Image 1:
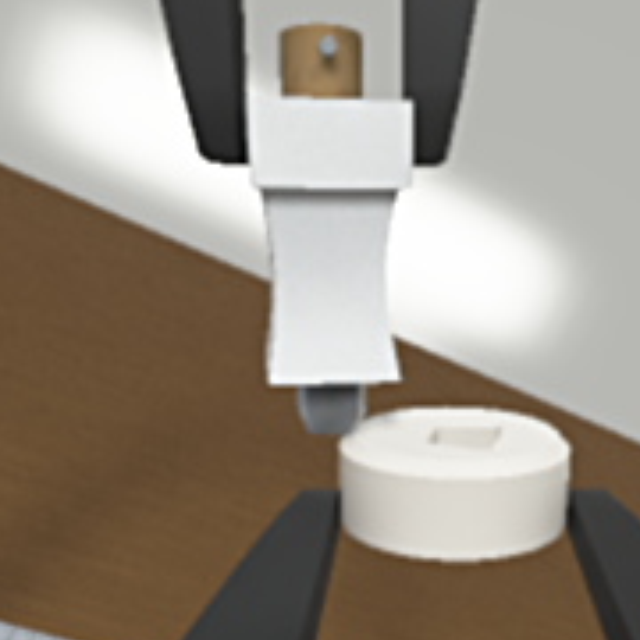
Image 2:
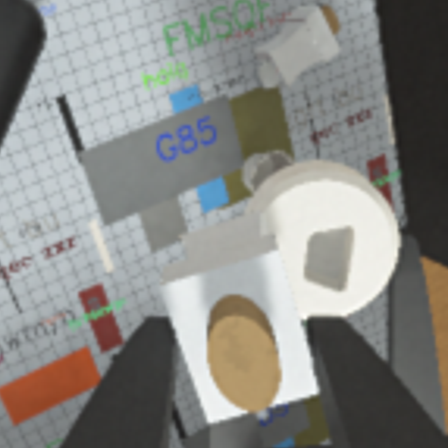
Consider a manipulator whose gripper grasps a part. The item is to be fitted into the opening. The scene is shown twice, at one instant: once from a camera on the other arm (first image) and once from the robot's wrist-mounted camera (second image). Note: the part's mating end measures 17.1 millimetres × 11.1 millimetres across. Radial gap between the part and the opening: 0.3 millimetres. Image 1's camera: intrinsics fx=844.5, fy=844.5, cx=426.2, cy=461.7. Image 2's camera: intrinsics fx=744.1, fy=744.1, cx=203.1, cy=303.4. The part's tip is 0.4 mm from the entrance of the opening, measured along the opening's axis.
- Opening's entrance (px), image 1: (464, 434)
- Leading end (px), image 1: (329, 426)
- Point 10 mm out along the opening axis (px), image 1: (465, 378)
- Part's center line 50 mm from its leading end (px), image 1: (322, 127)
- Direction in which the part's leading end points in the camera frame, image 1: [-0.01, 0.96, 0.29]
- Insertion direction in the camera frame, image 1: [-0.01, 0.96, 0.29]
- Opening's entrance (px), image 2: (328, 258)
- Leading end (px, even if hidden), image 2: (235, 258)
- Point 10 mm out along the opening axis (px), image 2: (334, 270)
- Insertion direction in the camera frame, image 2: [0.01, -0.36, 0.93]
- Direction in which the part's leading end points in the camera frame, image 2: [0.02, -0.36, 0.93]
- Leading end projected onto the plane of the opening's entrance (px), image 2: (235, 257)
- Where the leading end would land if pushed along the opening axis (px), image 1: (329, 429)
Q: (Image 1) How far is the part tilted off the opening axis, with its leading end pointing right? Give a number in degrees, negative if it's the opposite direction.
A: 0
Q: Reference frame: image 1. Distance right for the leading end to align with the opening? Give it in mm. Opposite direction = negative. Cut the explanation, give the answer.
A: 23.9
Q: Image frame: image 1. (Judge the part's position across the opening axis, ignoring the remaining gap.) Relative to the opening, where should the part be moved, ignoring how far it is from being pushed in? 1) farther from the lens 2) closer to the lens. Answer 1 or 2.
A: 2
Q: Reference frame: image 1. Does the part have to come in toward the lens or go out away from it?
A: in
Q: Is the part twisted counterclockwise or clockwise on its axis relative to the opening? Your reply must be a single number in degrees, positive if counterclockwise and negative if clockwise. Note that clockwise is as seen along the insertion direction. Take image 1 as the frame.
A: 23
